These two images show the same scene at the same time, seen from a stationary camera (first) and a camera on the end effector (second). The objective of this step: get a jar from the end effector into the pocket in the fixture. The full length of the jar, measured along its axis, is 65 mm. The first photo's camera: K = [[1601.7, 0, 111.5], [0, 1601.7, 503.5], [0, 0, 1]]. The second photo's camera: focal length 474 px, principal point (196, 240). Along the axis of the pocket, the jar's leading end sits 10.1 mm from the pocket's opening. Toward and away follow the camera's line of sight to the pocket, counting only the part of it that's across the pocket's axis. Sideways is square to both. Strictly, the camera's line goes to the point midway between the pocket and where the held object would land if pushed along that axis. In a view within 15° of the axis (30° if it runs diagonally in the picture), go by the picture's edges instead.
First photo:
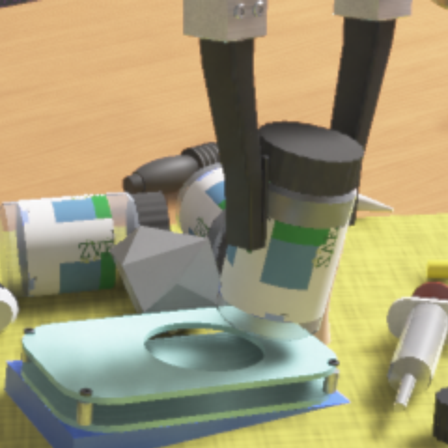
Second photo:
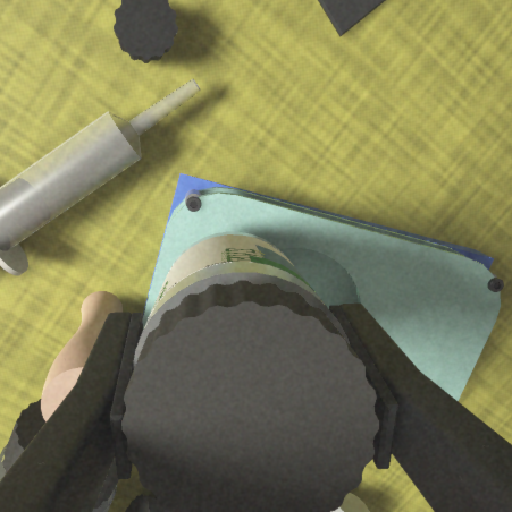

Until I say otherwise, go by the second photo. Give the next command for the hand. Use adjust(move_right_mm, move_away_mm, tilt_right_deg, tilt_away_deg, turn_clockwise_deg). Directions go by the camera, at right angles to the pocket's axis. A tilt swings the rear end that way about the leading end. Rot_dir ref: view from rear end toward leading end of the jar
adjust(14.0, 16.0, 0, 7, 0)
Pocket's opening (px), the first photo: (204, 345)
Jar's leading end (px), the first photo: (266, 318)
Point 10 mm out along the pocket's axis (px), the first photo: (207, 319)
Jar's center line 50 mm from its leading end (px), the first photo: (300, 184)
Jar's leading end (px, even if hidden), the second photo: (231, 298)
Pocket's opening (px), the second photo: (290, 316)
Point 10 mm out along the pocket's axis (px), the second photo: (297, 330)
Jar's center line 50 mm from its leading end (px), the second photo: (242, 377)
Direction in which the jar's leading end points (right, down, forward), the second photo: [0.04, -0.15, 0.99]
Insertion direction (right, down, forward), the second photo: [-0.01, -0.26, 0.97]
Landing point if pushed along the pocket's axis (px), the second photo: (228, 285)
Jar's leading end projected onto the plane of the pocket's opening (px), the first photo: (262, 345)
